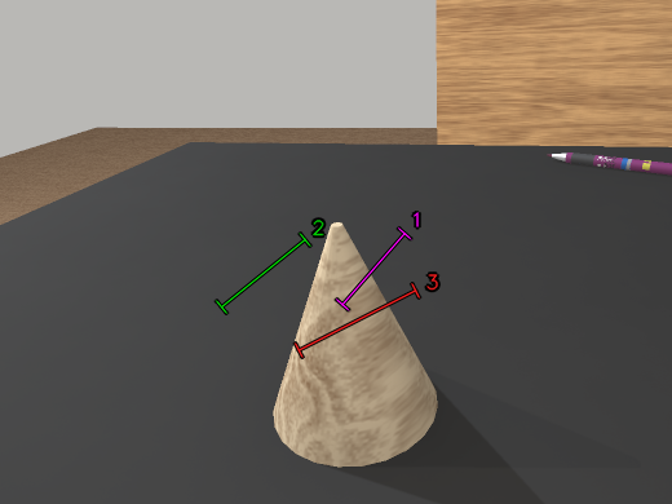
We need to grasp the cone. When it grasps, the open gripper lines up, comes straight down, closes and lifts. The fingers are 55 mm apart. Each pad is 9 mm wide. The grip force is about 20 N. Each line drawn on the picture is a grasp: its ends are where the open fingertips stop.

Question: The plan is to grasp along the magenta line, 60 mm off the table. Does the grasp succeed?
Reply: No
